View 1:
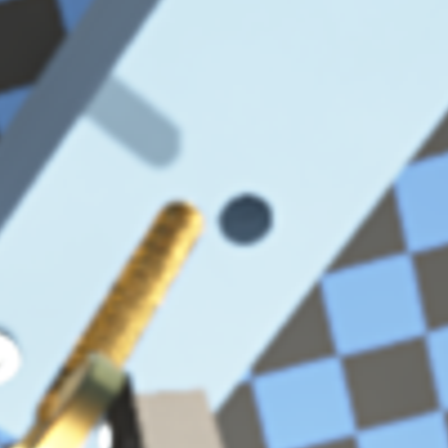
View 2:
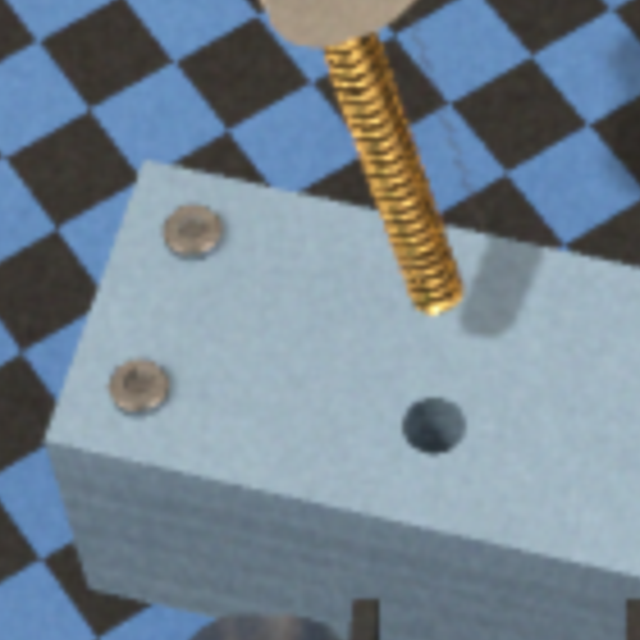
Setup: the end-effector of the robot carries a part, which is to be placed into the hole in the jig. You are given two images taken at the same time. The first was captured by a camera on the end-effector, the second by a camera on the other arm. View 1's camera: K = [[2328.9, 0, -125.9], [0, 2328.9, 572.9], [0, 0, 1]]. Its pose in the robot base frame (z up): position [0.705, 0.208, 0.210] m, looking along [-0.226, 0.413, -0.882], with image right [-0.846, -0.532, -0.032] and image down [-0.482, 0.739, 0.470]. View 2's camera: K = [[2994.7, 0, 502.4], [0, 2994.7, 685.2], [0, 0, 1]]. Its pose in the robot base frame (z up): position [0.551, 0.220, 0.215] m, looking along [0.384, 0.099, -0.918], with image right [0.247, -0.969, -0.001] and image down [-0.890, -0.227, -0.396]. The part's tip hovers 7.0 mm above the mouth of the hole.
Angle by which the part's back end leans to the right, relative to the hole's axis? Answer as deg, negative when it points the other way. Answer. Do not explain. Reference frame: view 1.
-21
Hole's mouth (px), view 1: (245, 220)
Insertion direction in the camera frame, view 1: [0.03, -0.47, 0.88]
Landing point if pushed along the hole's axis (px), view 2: (440, 346)
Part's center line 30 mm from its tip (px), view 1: (66, 408)
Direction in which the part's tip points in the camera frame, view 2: [0.24, 0.62, 0.74]
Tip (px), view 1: (181, 219)
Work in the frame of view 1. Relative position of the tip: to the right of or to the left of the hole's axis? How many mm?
Left, 4.9 mm
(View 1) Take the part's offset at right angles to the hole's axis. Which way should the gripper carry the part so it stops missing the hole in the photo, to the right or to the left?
It should carry it to the right.
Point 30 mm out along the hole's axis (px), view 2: (423, 197)
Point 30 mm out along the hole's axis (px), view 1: (291, 360)
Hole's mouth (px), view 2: (433, 425)
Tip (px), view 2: (438, 297)
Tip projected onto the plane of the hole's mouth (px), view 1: (174, 191)
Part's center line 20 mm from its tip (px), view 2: (362, 77)
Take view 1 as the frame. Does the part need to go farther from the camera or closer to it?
Farther from the camera, by 4.2 mm.
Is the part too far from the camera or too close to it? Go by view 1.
Too close to the camera, by 4.2 mm.
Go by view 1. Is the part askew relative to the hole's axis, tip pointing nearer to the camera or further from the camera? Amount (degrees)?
Nearer, 1°
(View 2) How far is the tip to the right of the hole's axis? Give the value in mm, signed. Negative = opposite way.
0.8
